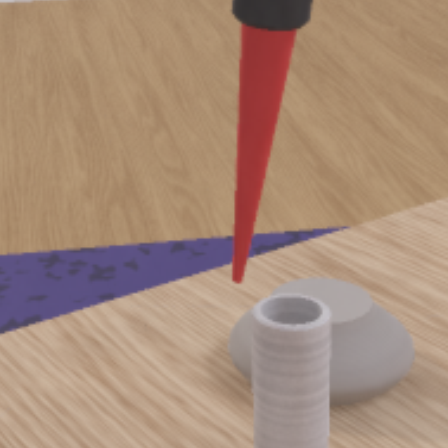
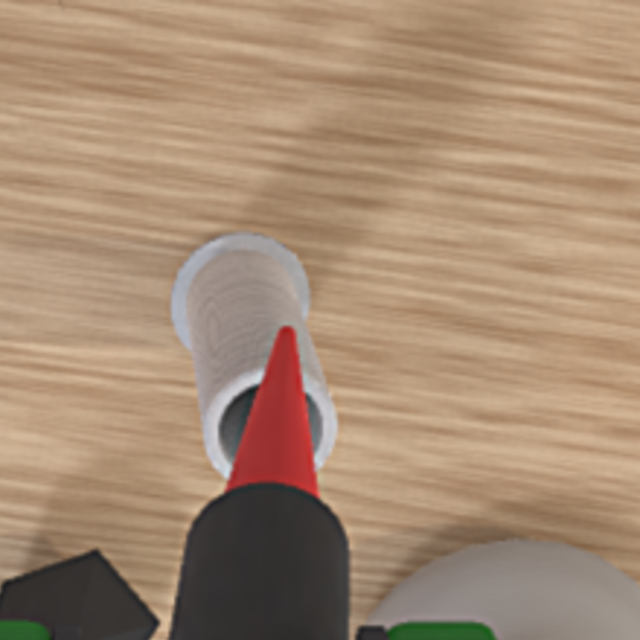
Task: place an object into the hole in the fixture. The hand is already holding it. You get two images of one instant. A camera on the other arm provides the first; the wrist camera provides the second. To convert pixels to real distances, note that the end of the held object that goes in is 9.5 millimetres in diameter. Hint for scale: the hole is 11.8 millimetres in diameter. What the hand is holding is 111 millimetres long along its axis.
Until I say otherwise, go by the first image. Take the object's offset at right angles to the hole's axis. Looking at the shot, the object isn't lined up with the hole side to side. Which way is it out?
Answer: Left

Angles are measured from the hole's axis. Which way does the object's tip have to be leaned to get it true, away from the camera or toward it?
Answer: Toward

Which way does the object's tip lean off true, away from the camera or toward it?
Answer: Away

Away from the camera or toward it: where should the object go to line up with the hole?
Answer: Away from it

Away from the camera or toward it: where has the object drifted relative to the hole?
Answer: Toward it

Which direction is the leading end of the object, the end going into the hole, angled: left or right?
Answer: left
